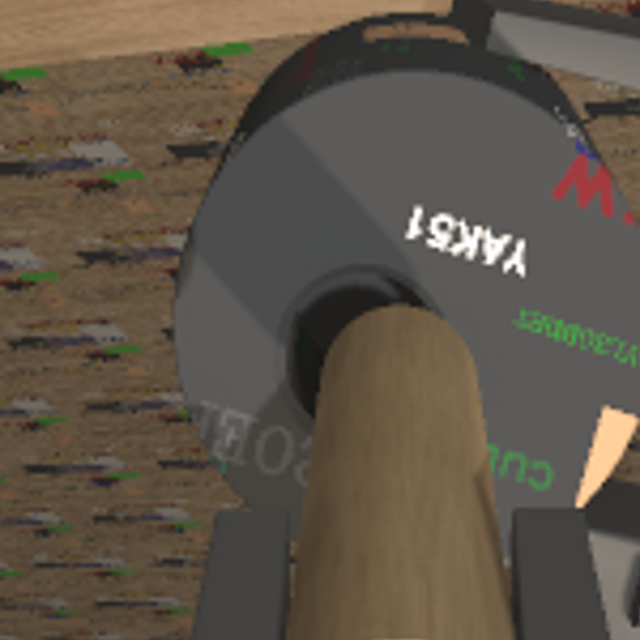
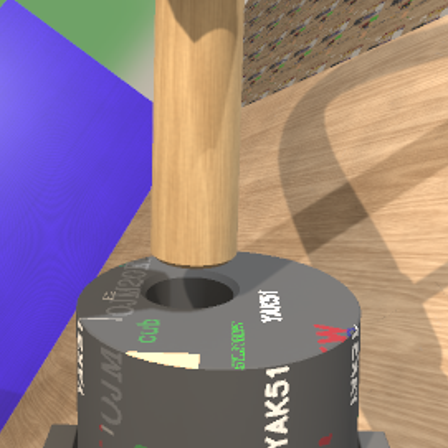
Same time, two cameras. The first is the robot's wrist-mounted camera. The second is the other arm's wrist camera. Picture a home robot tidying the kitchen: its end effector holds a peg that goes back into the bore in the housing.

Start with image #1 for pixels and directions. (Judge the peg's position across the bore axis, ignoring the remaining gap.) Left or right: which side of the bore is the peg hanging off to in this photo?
right
